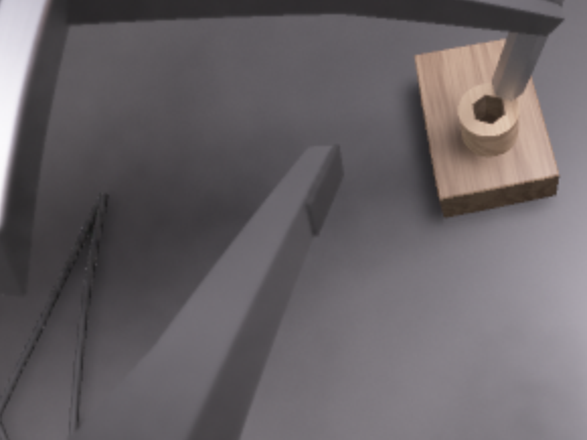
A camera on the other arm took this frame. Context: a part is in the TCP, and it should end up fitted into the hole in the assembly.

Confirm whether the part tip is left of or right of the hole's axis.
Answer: Right
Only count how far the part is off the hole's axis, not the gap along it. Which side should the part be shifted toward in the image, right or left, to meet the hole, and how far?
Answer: Left, 4.5 mm
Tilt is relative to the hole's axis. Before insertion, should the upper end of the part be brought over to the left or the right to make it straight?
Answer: left
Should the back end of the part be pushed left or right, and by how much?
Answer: Left, 13°
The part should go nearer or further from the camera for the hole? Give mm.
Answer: Nearer, 3.8 mm.
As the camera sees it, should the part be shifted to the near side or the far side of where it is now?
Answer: the near side
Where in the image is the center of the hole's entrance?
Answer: (488, 109)
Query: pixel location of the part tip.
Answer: (506, 88)
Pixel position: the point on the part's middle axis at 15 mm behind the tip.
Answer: (521, 50)
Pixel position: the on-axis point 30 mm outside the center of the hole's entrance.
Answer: (484, 33)
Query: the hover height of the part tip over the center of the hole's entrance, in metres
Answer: 0.0031
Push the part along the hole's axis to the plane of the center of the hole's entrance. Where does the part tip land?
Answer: (506, 95)
